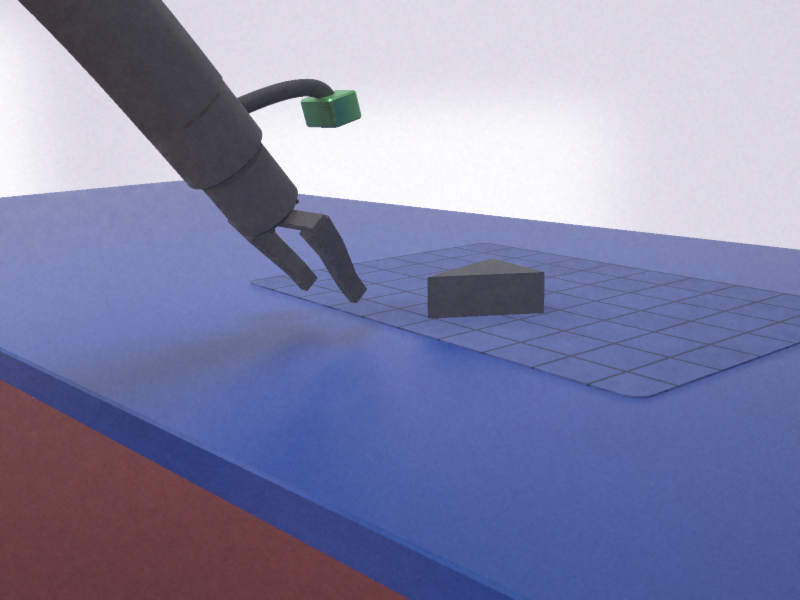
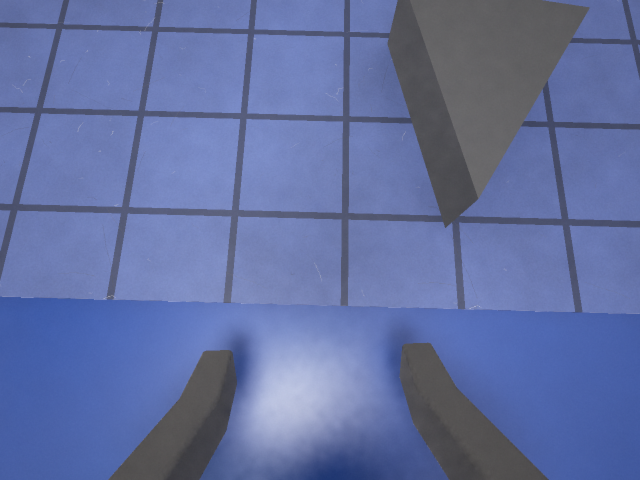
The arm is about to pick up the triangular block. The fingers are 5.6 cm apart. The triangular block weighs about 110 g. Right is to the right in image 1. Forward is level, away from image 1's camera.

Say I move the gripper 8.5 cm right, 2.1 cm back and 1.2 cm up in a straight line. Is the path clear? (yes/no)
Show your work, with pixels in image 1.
Path of the gripper's tip: (333, 289) to (434, 278)
Height above the table: 2.5 cm to 3.7 cm
Nothing is in the way.
Answer: yes
